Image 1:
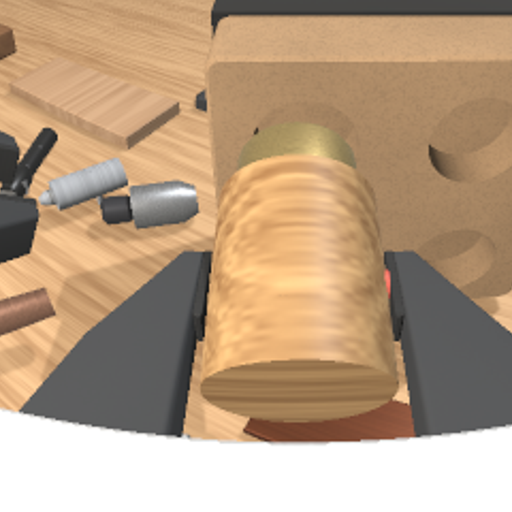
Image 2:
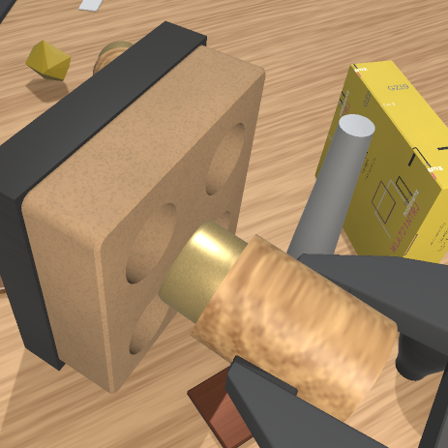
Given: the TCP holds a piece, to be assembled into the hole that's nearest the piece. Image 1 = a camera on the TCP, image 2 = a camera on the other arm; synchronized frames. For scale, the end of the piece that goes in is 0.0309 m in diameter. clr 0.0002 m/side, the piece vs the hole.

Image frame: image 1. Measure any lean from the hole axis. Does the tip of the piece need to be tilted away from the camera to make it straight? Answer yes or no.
yes
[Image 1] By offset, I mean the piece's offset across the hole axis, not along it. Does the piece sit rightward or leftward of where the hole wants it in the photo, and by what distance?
Leftward, 2.5 mm
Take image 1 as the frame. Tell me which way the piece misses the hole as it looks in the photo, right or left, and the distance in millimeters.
Left, 2.5 millimeters
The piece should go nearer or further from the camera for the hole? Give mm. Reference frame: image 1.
Further, 5.2 mm.
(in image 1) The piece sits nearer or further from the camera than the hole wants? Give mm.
Nearer, 5.2 mm.
